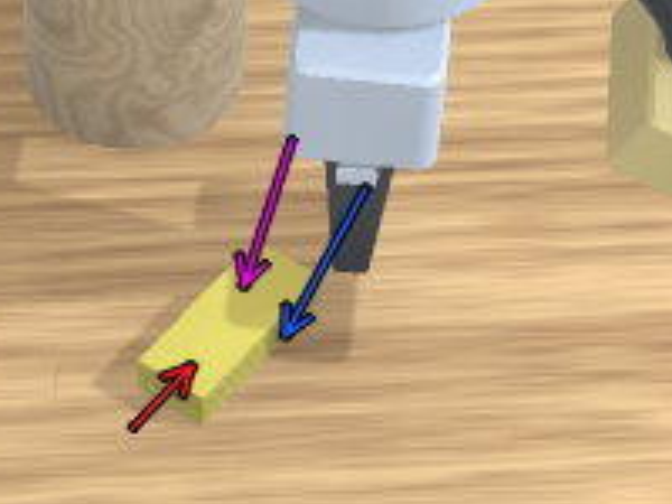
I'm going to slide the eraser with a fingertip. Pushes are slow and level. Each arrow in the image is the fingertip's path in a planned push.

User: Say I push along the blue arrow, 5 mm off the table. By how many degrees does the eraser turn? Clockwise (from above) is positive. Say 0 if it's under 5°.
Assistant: 20
